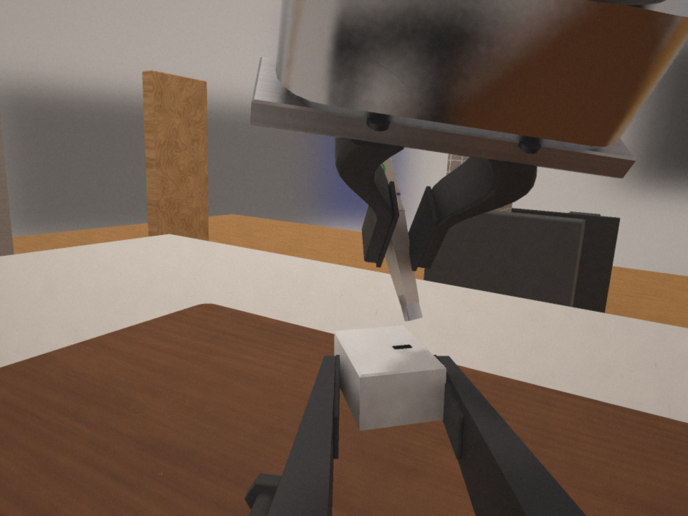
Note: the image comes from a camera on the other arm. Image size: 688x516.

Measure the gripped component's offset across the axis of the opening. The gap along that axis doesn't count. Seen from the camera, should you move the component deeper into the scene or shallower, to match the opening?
Shallower
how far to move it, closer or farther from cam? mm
closer, 1.5 mm
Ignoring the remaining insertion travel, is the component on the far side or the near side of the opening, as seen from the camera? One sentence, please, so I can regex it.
It is on the far side.
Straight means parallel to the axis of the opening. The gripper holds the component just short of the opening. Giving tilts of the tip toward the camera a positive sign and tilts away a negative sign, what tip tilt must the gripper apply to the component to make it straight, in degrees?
-18°
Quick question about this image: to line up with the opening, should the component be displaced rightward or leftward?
It should be displaced leftward.
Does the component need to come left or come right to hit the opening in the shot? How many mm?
Left, 3.1 mm
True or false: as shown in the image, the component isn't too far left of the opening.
True
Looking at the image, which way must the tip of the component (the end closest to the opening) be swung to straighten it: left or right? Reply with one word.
left
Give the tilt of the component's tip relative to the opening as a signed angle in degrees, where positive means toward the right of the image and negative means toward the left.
+15°
